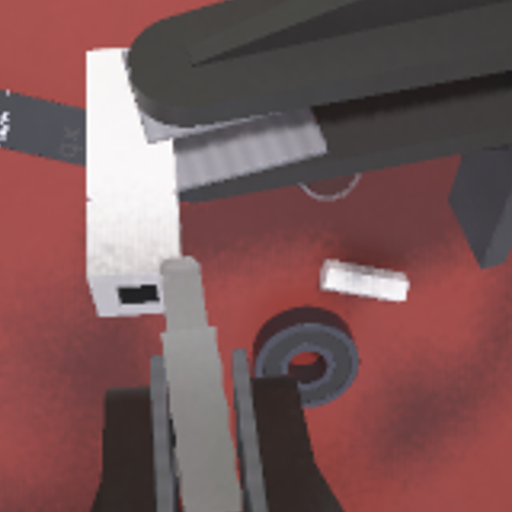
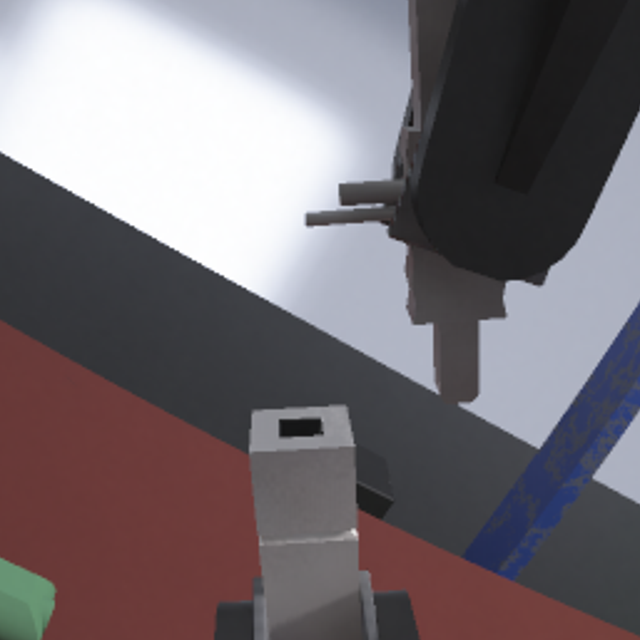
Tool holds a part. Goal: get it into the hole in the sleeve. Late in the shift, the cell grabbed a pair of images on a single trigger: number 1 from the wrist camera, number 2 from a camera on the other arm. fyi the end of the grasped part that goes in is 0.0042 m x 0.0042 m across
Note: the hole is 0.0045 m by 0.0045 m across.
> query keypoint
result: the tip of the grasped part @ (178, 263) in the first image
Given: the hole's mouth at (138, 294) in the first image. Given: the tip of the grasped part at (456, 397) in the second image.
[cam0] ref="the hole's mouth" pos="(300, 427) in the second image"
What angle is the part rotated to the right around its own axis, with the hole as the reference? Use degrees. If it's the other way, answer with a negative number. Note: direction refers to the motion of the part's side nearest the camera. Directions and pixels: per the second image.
-2
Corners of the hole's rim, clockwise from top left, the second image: (280, 420), (319, 418), (321, 434), (280, 437)
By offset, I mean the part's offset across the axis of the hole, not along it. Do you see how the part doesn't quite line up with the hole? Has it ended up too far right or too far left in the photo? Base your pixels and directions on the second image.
It's ended up too far right.
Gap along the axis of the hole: 4.9 mm
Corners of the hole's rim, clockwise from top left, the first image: (118, 287), (155, 285), (158, 301), (122, 304)
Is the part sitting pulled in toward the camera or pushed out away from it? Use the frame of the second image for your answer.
Pulled in toward the camera, 3.9 mm.
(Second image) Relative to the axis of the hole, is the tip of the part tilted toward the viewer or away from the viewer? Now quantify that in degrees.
Away, 3°
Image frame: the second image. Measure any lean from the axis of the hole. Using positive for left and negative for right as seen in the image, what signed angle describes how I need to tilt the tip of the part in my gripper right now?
2°
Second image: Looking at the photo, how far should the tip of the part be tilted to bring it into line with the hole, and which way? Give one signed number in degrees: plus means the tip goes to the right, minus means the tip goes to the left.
-2°
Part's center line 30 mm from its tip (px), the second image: (450, 111)
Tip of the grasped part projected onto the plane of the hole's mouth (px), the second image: (455, 439)
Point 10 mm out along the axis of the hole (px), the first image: (142, 369)
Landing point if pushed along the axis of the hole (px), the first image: (176, 223)
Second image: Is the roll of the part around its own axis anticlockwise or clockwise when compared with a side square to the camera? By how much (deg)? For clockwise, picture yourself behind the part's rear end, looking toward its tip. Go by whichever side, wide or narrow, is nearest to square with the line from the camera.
Hard to tell from this view: probably between 2° anticlockwise and 32° anticlockwise. A closer look or another angle would help.
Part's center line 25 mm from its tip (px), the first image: (209, 489)
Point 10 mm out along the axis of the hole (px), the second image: (295, 344)
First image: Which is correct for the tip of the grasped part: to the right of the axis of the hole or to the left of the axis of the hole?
Right
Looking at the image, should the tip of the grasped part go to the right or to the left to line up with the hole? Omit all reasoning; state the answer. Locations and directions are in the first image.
Left
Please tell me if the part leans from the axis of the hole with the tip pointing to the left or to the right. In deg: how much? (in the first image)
Left, 3°
